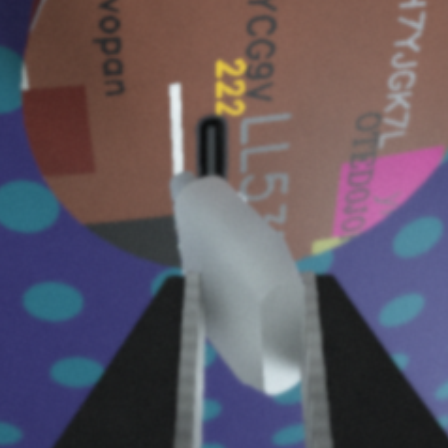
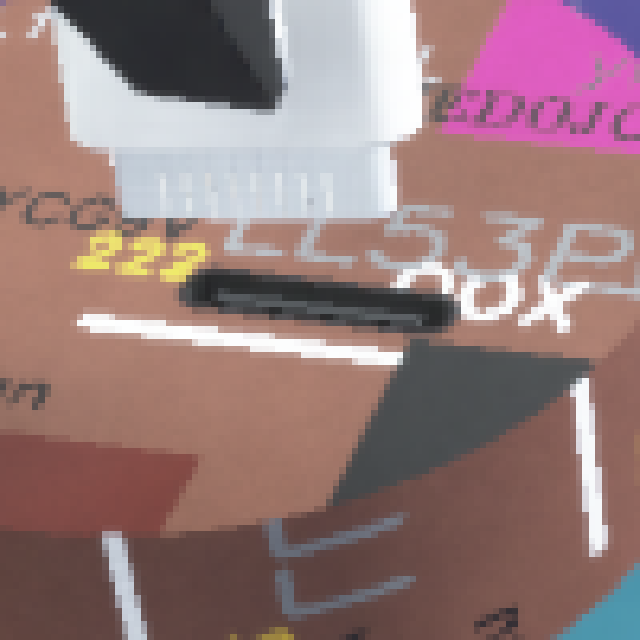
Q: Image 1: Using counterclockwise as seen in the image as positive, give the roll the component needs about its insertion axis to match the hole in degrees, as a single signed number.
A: -2.3
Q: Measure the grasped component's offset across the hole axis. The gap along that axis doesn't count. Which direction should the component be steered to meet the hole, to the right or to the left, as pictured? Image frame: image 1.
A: It should be steered to the right.
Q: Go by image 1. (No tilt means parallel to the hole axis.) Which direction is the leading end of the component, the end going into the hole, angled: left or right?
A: left
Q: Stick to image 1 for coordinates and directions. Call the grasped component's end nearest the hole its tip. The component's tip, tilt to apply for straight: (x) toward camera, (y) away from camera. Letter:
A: x
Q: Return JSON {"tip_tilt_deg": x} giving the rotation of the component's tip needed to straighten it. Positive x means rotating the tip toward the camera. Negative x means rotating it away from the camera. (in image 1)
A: {"tip_tilt_deg": 2.8}
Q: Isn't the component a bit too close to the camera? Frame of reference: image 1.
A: Yes
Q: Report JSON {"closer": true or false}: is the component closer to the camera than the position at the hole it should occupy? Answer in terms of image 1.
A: {"closer": true}
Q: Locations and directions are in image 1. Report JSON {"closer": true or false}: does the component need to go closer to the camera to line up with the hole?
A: {"closer": false}
